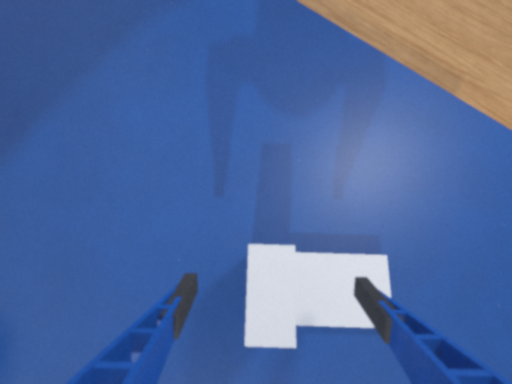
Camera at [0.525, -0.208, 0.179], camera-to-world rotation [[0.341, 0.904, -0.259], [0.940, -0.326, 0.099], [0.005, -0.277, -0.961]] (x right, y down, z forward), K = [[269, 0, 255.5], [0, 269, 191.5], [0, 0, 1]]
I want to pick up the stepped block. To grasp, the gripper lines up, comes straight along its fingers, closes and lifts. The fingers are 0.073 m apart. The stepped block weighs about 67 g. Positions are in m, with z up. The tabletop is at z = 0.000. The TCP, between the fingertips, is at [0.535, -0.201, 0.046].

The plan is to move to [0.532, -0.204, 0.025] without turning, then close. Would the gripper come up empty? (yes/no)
no
